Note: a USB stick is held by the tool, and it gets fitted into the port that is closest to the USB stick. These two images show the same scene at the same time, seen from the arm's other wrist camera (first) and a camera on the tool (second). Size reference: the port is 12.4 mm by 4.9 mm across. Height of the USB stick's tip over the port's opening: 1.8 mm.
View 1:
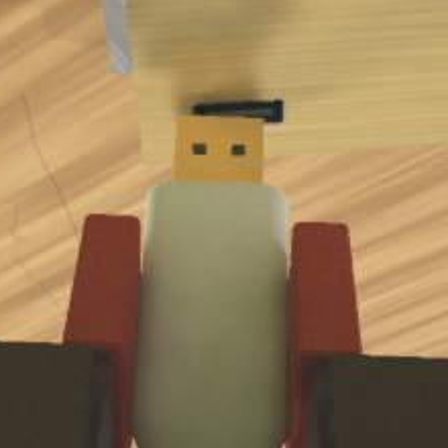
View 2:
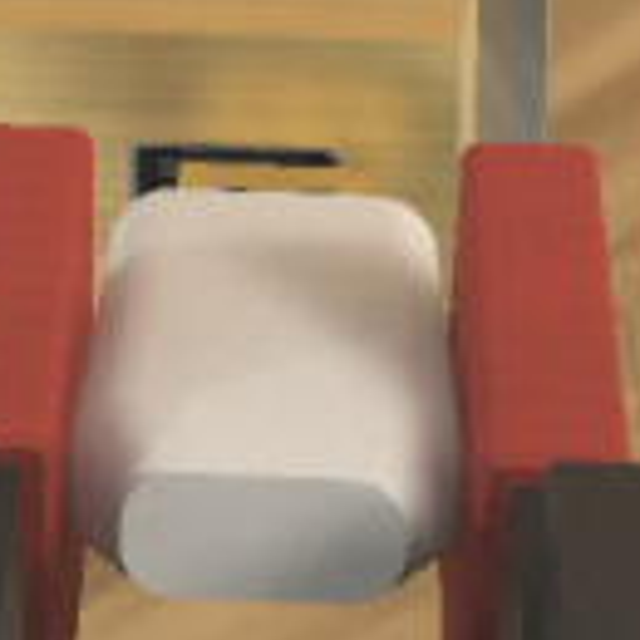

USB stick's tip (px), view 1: (220, 124)
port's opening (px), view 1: (239, 113)
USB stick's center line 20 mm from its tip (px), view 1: (215, 250)
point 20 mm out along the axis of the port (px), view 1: (251, 230)
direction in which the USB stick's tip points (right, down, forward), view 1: [0.04, -0.82, 0.57]
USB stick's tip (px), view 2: (275, 200)
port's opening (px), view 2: (233, 187)
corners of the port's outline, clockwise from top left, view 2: (134, 147), (332, 153), (332, 227), (136, 220)
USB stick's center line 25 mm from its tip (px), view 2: (270, 341)
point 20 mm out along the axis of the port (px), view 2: (189, 322)
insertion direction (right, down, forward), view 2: [0.12, -0.28, 0.95]
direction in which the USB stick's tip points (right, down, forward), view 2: [0.02, -0.20, 0.98]
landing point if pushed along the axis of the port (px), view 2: (278, 189)
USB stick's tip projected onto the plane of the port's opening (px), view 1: (219, 115)
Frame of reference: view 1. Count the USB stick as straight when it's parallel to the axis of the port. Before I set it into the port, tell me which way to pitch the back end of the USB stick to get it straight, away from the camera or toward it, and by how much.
Toward the camera by 5°
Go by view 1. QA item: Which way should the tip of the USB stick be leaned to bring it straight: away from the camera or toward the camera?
The tip should be leaned 5° away from the camera.
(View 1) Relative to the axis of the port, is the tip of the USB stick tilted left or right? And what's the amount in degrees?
6 degrees right
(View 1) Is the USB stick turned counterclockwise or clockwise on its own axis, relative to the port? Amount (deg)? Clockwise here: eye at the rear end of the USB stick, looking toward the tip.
2 degrees clockwise
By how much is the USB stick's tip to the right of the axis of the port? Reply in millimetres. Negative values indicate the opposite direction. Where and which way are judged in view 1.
-2.8
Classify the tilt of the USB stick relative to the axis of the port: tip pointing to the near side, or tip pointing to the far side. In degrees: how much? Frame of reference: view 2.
6 degrees to the far side
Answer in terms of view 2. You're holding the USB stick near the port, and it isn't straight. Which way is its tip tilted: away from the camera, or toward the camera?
away
